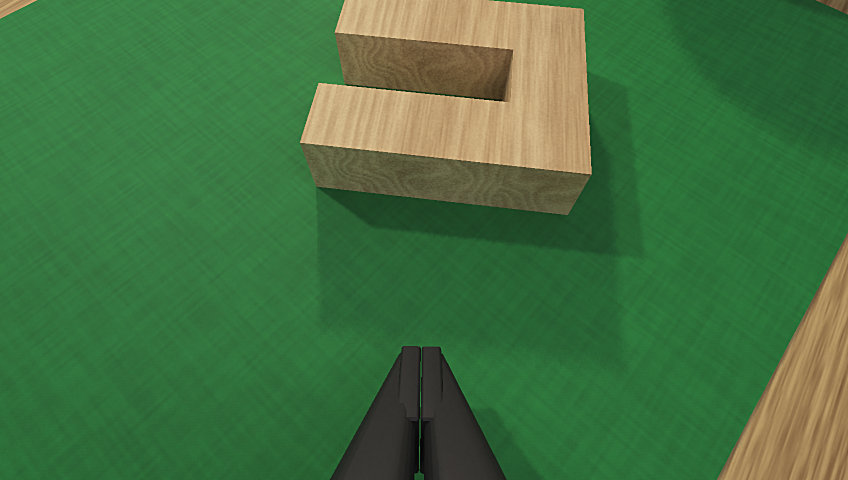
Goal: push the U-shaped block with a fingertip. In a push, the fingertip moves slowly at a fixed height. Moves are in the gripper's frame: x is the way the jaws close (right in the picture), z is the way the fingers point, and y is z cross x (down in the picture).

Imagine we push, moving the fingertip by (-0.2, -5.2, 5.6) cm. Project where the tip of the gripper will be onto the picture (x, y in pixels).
(419, 139)

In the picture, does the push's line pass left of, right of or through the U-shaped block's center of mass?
Left of it

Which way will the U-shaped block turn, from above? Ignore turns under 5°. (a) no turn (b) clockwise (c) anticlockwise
b
